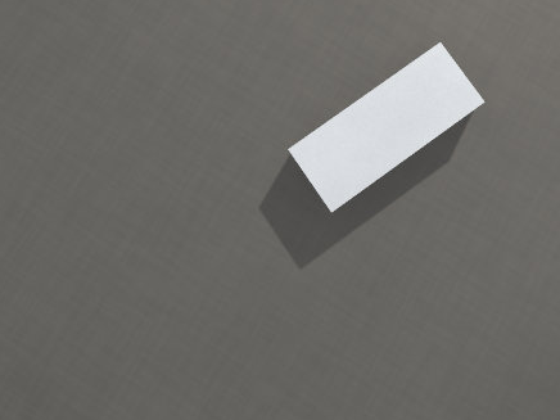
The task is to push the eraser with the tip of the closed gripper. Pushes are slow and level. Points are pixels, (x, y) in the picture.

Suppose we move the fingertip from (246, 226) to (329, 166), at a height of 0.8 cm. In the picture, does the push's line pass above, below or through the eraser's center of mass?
Through it

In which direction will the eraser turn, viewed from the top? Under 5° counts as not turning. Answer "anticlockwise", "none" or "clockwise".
none
